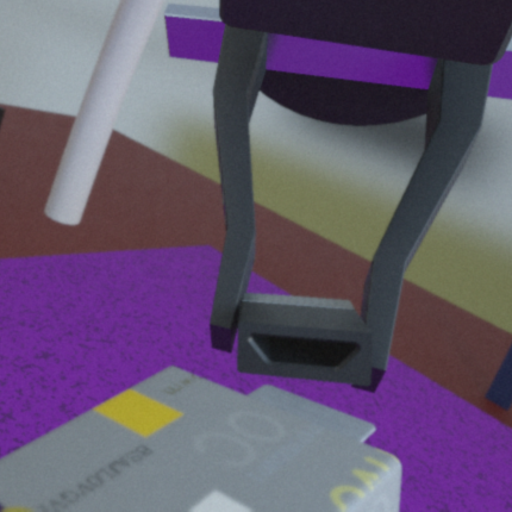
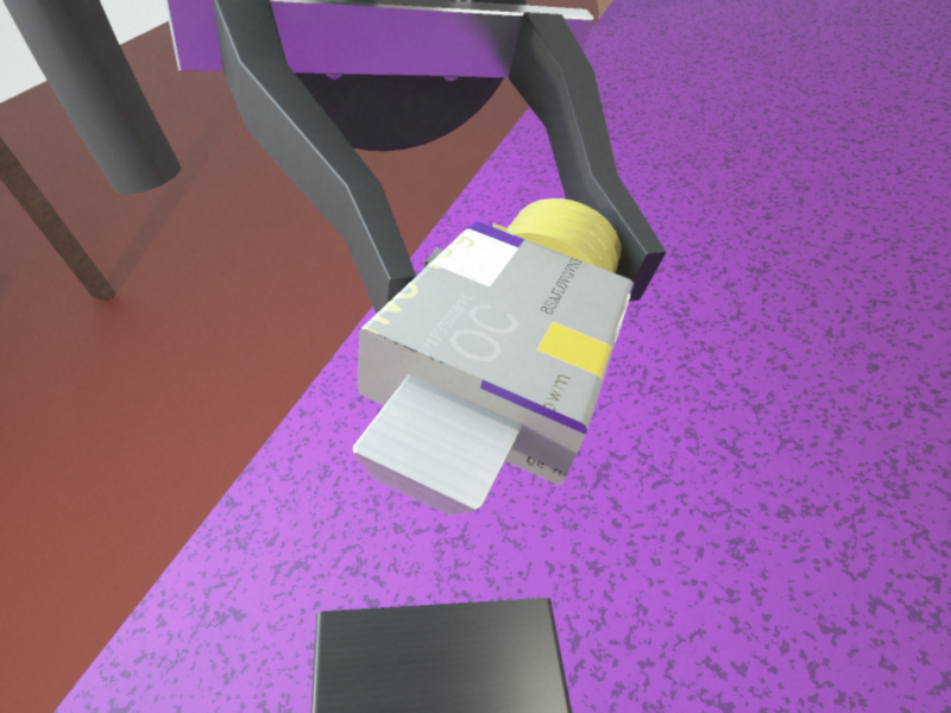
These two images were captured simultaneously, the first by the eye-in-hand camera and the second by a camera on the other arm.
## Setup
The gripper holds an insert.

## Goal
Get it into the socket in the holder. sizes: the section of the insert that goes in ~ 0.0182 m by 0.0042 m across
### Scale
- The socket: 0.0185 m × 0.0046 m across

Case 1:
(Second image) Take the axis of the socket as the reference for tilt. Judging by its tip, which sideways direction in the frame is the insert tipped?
Left

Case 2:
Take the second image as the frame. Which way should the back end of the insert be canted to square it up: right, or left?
It should be canted left.

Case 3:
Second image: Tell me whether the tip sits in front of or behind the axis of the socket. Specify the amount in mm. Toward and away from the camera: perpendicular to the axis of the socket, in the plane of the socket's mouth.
Behind, 3.9 mm

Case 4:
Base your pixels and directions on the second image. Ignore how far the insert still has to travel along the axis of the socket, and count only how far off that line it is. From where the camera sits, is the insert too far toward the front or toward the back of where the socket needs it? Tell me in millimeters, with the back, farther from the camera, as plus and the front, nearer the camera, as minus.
+3.9 mm

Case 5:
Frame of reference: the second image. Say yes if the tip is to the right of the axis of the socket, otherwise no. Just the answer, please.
No

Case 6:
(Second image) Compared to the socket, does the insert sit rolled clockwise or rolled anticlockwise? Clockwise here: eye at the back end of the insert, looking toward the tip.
Clockwise

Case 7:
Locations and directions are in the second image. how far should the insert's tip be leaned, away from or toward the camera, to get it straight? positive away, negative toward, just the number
+9°

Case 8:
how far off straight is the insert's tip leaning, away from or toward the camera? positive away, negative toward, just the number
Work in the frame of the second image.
-9°
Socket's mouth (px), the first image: (303, 353)
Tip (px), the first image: (317, 415)
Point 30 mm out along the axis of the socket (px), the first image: (320, 424)
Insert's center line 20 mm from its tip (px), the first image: (247, 470)
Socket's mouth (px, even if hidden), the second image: (433, 619)
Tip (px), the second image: (412, 488)
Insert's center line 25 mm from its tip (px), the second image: (487, 367)
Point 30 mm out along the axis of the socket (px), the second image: (418, 389)
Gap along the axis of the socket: 17.3 mm
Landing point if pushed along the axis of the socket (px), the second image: (419, 631)
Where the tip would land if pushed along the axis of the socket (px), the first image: (307, 376)

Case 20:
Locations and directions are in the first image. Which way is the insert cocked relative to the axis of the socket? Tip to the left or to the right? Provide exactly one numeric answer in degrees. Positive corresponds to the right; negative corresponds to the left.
31
